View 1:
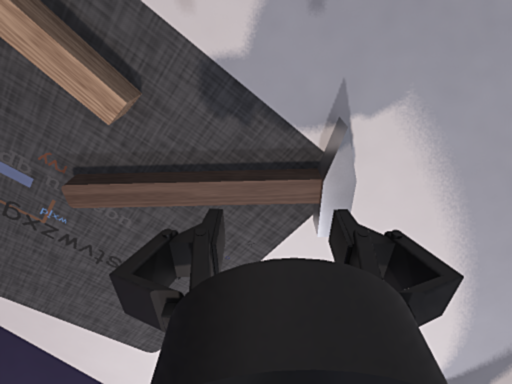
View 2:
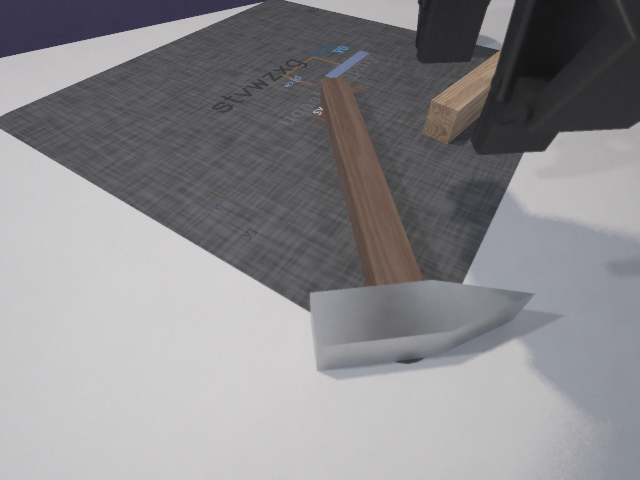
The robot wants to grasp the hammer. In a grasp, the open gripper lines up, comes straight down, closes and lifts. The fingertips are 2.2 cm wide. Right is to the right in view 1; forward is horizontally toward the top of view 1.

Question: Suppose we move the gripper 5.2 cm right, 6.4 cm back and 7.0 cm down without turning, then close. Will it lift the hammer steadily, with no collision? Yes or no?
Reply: Yes
